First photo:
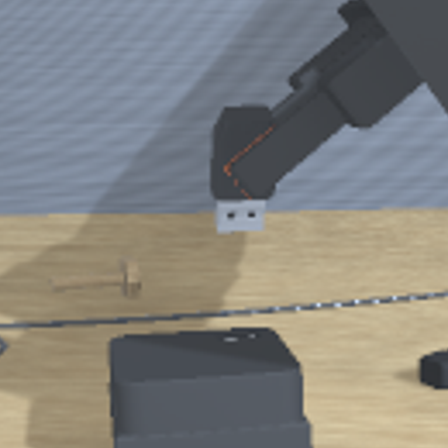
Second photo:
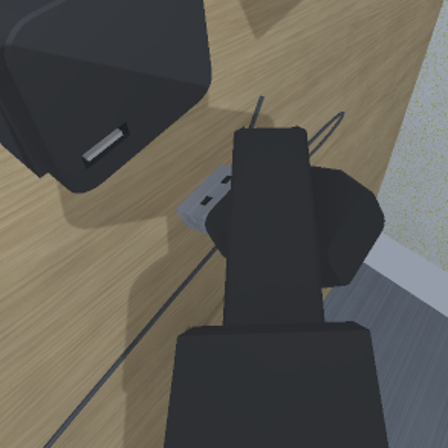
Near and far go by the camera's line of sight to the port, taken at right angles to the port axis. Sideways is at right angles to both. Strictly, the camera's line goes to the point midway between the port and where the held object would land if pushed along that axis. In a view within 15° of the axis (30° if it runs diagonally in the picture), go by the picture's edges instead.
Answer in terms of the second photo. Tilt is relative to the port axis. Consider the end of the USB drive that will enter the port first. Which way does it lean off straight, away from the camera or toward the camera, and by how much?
Away from the camera, 30°
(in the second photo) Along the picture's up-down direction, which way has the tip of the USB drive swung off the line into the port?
Downward
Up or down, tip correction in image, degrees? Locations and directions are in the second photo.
Up 10°
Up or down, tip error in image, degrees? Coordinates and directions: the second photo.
Down 10°
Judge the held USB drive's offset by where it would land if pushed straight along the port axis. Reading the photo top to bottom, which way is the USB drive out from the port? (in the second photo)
Toward the top
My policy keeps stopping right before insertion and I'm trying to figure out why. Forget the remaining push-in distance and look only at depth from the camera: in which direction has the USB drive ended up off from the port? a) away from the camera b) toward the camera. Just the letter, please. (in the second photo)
b
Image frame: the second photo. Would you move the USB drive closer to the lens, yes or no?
No
